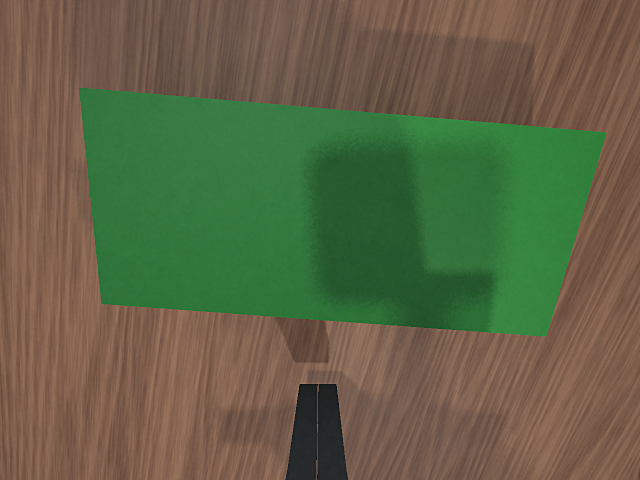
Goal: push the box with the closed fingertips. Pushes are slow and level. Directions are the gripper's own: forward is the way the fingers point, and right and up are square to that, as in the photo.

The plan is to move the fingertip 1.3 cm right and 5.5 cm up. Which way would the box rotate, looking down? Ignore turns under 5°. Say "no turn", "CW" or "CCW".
CCW
